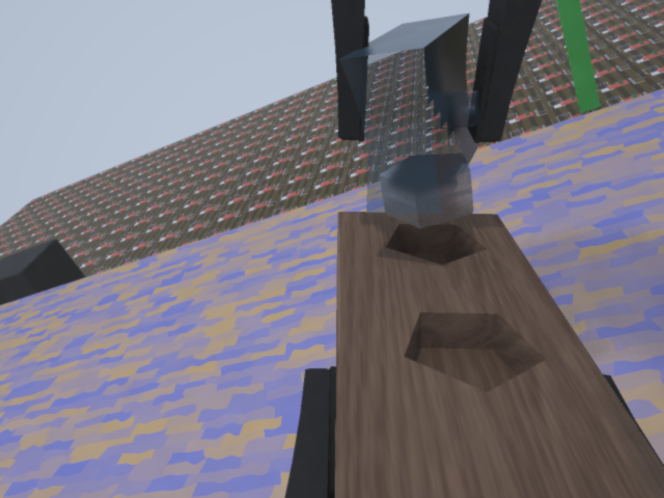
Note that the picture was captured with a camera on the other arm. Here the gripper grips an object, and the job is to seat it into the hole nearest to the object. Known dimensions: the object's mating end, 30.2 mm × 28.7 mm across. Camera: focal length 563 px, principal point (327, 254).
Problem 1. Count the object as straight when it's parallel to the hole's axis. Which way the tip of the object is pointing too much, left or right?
It points too much to the right.
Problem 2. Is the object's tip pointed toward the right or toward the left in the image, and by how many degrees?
Toward the right, 11°
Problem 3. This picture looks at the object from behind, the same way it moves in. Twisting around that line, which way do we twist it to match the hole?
Counterclockwise.
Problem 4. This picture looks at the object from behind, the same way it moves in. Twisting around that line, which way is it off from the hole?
Clockwise.
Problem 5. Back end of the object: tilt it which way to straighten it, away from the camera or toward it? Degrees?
Away from the camera, 3°
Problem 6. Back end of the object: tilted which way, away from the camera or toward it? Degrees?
Toward the camera, 3°
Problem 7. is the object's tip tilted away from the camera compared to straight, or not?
yes
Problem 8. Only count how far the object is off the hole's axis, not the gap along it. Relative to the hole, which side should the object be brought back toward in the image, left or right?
Right
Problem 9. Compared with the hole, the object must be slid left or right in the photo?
Right
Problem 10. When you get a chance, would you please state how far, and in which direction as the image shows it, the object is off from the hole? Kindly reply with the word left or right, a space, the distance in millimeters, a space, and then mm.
left 2 mm
